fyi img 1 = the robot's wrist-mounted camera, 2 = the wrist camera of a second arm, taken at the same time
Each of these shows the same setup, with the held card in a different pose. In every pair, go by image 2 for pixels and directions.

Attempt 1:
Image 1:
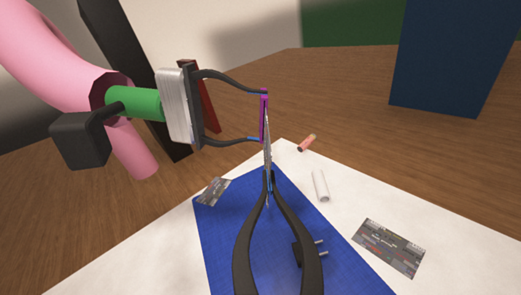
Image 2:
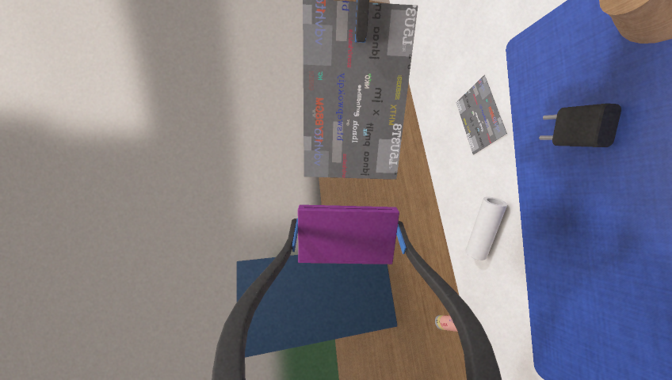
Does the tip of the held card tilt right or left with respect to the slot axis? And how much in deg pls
0°

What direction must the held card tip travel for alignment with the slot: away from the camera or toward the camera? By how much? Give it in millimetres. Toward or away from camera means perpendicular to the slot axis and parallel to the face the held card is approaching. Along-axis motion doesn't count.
0.0 mm

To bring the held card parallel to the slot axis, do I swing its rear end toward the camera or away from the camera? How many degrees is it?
0°

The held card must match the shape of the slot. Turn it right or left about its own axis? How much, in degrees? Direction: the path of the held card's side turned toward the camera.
0°

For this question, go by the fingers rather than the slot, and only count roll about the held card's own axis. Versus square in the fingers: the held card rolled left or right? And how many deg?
0°
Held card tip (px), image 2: [350, 178]
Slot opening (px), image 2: [348, 208]

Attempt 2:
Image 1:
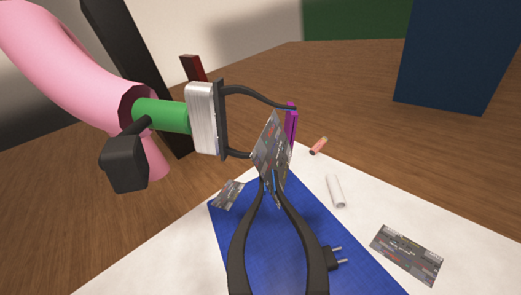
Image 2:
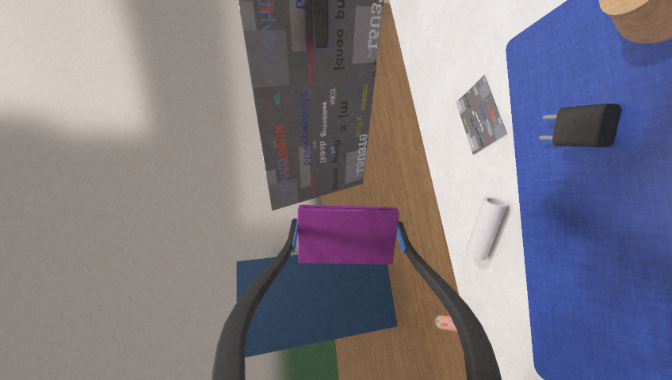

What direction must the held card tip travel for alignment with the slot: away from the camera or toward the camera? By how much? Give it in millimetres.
Away, 13.3 mm

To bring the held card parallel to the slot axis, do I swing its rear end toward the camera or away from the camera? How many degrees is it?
Away, 16°

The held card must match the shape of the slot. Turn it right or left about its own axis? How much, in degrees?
Left, 28°

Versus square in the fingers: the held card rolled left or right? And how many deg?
Right, 28°
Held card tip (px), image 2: [320, 196]
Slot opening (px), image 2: [348, 208]
